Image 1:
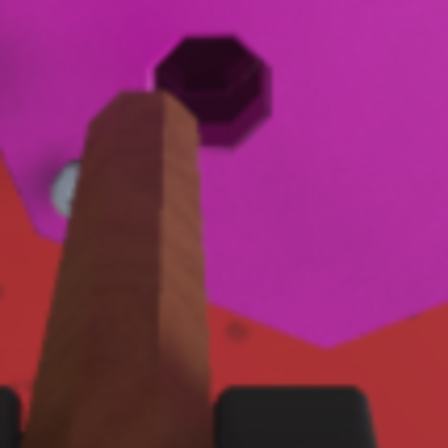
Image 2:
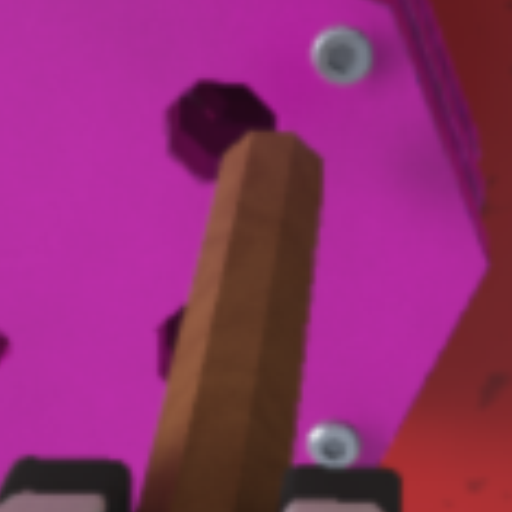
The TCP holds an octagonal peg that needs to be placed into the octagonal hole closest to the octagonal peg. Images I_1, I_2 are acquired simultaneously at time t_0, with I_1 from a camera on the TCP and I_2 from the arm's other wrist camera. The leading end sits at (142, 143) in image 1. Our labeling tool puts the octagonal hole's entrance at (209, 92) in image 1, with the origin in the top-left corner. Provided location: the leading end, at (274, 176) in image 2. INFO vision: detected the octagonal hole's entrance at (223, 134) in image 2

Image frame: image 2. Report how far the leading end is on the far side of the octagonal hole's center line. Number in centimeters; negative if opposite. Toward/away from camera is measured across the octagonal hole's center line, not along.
-0.25
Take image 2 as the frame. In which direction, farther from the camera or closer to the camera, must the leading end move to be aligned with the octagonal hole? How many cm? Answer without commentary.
Farther, 0.25 cm
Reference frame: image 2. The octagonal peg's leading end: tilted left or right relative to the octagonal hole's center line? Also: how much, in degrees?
Left, 1°
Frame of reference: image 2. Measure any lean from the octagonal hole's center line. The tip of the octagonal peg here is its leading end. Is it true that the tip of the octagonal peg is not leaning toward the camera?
No
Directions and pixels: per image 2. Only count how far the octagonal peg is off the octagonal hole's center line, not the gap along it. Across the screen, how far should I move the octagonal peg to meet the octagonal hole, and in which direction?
6.7 mm to the left
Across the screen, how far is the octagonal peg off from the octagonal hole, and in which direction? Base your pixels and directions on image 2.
6.7 mm to the right
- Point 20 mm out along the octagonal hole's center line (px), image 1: (215, 158)
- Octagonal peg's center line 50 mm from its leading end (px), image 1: (125, 375)
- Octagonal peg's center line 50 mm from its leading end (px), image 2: (224, 455)
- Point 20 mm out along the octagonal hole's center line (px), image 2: (201, 206)
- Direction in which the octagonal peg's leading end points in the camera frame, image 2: [-0.03, -0.52, 0.85]
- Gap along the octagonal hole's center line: 1.34 cm
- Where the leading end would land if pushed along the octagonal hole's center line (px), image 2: (283, 129)
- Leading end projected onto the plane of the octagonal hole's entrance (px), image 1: (145, 100)
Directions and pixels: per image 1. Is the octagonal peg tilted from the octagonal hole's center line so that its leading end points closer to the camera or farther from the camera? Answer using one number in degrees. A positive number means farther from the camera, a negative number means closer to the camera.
3
